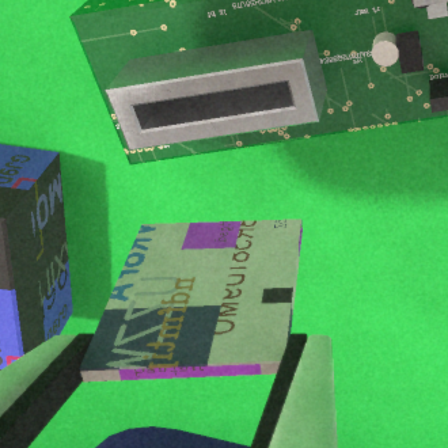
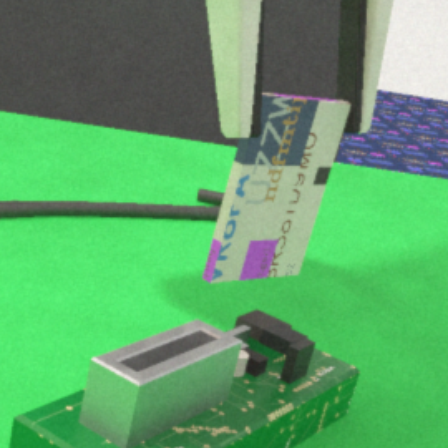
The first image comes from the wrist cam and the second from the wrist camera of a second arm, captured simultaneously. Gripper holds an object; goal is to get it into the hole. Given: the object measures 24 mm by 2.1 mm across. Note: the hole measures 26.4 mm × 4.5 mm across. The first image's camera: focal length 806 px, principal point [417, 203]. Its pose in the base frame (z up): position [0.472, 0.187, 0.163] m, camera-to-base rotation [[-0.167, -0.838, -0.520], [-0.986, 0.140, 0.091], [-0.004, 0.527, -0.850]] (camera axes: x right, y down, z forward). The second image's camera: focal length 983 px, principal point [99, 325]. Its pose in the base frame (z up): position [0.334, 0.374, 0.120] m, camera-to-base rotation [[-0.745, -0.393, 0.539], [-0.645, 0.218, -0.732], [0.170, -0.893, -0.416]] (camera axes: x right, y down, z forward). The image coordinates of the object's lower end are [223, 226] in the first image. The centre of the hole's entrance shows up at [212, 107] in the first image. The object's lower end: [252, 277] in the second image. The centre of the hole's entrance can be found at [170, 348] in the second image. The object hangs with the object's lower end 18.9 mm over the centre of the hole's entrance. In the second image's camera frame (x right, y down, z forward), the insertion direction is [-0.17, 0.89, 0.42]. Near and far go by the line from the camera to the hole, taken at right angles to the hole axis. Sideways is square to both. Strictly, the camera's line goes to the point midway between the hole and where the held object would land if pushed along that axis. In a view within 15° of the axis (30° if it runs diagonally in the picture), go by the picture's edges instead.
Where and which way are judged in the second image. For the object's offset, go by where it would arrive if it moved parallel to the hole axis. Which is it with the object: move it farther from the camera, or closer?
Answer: Move it farther from the camera, 3.8 mm.

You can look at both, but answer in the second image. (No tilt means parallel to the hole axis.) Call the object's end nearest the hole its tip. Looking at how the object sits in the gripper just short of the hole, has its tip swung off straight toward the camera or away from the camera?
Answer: Its tip has swung 3.2° toward the camera.

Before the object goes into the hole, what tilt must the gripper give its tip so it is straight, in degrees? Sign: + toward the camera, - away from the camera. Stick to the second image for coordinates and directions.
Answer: -3.2°

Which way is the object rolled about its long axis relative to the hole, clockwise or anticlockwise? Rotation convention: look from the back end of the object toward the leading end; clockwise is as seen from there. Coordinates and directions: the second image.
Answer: Clockwise

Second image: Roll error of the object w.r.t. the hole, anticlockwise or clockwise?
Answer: Clockwise
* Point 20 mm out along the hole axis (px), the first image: [182, 166]
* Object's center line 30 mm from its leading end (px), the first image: [186, 360]
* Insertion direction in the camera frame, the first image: [0.00, -0.53, 0.85]
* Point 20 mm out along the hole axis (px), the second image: [192, 250]
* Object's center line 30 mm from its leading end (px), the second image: [300, 109]
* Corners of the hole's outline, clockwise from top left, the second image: [117, 360], [200, 328], [219, 337], [136, 370]
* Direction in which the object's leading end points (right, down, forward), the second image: [-0.21, 0.91, 0.37]
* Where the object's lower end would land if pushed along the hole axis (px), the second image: [227, 370]
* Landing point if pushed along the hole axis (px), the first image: [246, 166]
